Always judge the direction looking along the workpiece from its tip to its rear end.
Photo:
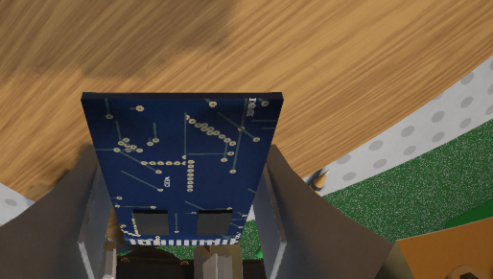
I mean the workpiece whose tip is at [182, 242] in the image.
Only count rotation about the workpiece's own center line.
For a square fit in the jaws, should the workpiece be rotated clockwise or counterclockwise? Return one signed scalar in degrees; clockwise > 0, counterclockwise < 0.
0
